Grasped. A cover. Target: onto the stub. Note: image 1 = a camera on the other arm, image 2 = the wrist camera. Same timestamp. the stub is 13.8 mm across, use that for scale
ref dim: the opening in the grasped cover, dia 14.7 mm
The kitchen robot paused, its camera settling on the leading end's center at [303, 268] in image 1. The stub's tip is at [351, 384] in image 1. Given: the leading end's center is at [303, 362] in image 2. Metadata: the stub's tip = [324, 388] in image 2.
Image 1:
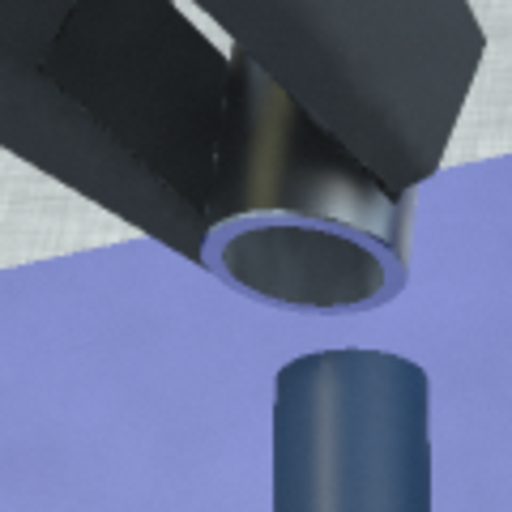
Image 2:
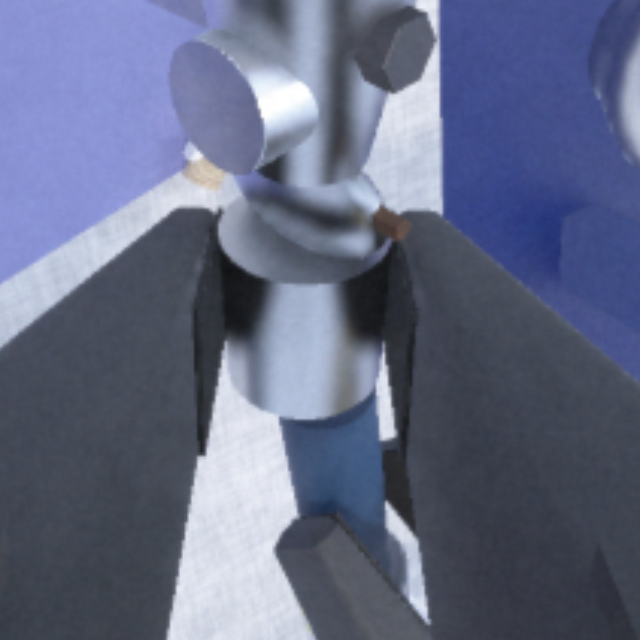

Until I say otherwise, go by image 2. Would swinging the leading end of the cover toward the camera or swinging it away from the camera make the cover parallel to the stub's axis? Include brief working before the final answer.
Leading end at [303, 362]
30 mm back along its center line: [306, 157]
If it were straight, that would be at [272, 168]
The difference has a component of 7.7 px away from the camera
At about 5.98 px/mm, that's 7.7 / 5.98 = 1.3 mm
Its tail end leans asin(1.3 / 30) = 2° that way, so its leading end points toward the camera
Final answer: Away

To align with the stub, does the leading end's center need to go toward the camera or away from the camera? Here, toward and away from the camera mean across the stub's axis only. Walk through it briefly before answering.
Image 2: leading end at [303, 362], stub at [324, 388]
Image 1: leading end at [303, 268], stub at [351, 384]
Let g be the gap along the axis, d the offset away from image 2's camera, and s the offset to the right in image 2
s ≈ -2.2 mm
In image 2 it looks 3.5 mm out along the axis: 0.64 g + 0.77 d + 0.01 s = 3.5
In image 1 it looks 10.2 mm out along the axis: 0.9 g - 0.33 d + 0.28 s = 10.2
Solving: g = 10.5 mm, d = -4.2 mm
Final answer: Away

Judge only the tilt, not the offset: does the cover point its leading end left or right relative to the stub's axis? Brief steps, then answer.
Leading end at [303, 362]
30 mm back along its center line: [306, 157]
If it were straight, that would be at [272, 168]
The difference has a component of 35.5 px right
At about 9.91 px/mm, that's 35.5 / 9.91 = 3.6 mm
Its tail end leans asin(3.6 / 30) = 7° that way, so its leading end points left
Final answer: Left

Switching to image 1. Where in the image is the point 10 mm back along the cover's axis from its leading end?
[317, 168]

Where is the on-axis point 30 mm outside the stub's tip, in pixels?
[351, 93]

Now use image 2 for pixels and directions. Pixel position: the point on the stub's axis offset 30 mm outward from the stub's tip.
[300, 218]

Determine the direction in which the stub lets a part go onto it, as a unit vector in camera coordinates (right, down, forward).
[0.11, 0.69, 0.72]

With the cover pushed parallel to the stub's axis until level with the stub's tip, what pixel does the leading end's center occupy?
[312, 414]

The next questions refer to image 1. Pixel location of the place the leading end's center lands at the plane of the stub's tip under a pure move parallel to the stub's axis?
[302, 375]
